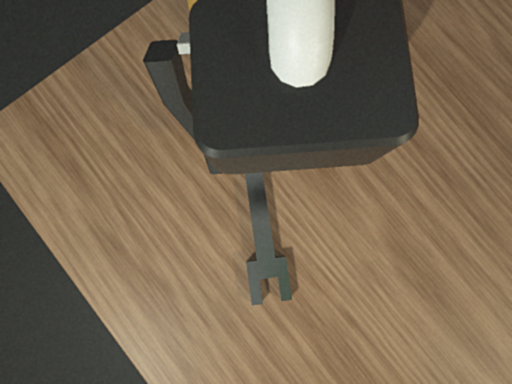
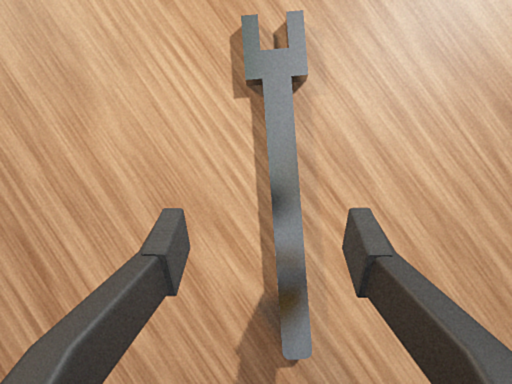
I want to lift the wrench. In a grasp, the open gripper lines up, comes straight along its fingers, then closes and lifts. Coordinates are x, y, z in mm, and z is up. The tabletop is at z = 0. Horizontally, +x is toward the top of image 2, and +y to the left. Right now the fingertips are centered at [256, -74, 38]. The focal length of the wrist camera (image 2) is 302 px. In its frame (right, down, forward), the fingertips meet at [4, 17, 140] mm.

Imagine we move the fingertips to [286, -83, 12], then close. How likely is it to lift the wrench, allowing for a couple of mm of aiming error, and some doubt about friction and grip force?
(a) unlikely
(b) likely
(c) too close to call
b

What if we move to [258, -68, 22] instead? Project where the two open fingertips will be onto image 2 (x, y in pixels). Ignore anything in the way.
[183, 222] and [324, 222]

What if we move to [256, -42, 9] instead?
[144, 224] and [274, 224]
